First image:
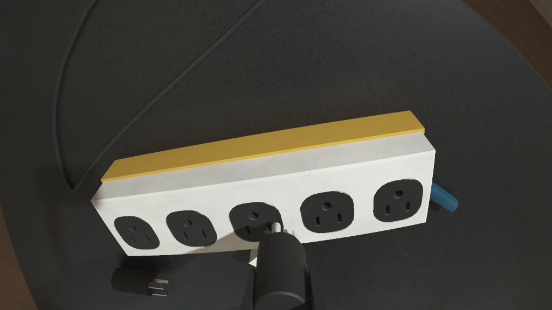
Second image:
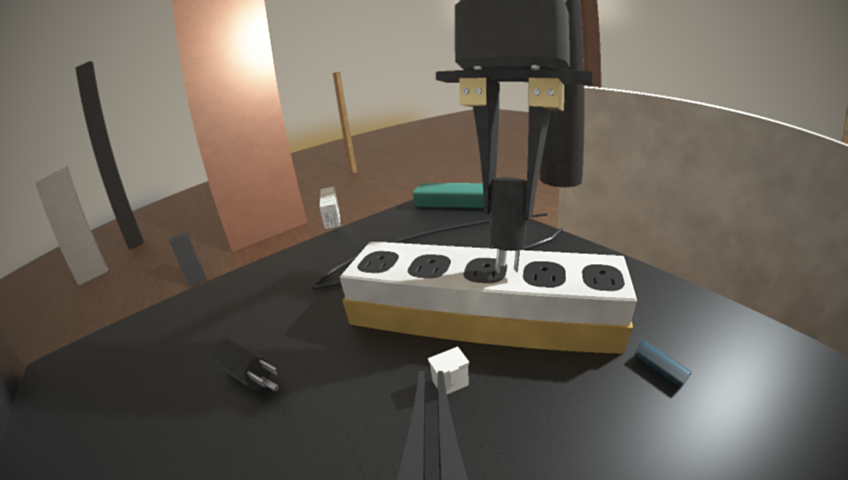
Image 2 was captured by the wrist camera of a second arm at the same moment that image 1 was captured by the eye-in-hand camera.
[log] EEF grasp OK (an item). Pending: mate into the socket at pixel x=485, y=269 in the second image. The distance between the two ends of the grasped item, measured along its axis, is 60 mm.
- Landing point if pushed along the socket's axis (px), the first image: [281, 225]
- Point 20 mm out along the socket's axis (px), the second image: [484, 244]
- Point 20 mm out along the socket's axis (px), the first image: [253, 249]
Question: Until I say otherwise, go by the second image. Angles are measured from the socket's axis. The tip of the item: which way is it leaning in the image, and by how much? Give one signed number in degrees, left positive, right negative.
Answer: 4°
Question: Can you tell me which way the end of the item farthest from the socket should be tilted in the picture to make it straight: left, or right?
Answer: Left
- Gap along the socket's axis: 5.3 mm
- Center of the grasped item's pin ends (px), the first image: [281, 232]
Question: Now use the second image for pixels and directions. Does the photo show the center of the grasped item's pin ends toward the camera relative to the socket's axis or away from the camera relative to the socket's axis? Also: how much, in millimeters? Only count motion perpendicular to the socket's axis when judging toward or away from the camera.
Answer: Toward, 6.6 mm
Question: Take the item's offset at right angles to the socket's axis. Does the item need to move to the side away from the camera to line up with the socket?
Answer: Yes
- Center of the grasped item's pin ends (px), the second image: [504, 268]
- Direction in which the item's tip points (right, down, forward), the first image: [0.01, -0.36, 0.93]
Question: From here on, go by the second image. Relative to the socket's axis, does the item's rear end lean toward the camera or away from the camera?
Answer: Away
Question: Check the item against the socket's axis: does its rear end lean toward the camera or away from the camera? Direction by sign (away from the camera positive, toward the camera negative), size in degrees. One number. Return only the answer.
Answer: 10
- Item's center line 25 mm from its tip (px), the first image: [282, 260]
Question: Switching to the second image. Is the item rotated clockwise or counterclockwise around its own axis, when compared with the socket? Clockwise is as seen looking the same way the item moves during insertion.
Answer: Counterclockwise
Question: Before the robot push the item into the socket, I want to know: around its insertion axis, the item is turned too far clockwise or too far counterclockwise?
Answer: Too far counterclockwise
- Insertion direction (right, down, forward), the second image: [0.11, 0.88, 0.47]
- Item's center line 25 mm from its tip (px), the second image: [507, 233]
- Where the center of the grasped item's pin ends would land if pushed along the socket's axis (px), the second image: [504, 274]
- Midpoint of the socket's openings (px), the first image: [256, 223]
